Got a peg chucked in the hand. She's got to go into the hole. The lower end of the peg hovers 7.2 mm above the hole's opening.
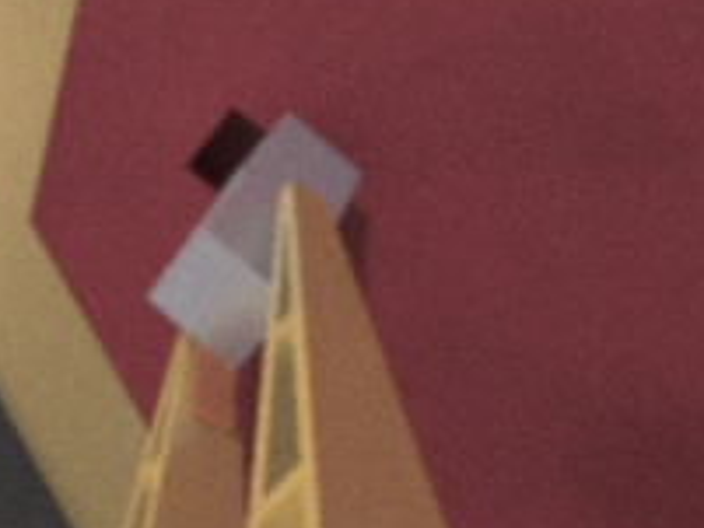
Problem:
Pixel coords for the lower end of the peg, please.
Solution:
(298, 172)
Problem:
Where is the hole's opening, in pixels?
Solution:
(242, 168)
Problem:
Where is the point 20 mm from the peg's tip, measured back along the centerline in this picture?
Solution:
(254, 243)
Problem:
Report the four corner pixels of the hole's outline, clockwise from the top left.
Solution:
(233, 108), (302, 166), (250, 227), (183, 169)
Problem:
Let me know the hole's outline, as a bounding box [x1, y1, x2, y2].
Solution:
[183, 108, 302, 227]
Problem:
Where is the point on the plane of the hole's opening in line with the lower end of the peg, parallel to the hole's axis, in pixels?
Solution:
(308, 154)
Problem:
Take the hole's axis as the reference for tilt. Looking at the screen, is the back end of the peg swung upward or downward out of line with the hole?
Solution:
downward
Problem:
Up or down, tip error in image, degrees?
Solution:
Up 6.0°
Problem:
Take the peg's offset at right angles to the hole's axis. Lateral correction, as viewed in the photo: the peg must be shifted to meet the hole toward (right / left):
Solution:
Left
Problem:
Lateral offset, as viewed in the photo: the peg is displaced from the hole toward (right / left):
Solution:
Right
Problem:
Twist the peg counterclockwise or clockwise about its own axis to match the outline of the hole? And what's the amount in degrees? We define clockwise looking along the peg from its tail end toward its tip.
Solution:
0.0 degrees
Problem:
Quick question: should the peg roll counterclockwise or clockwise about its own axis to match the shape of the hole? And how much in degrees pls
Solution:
0.0 degrees
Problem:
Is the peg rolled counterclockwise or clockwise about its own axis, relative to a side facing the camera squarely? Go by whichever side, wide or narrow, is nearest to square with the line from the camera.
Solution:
Clockwise
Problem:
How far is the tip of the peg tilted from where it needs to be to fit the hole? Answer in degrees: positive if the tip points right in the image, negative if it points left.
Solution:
+4.2°
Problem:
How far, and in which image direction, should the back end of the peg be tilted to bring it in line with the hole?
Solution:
4.2° to the right
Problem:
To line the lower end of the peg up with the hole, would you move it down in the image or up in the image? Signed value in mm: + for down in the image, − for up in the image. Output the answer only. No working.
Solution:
+4
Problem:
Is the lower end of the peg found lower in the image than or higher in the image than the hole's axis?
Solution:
Higher
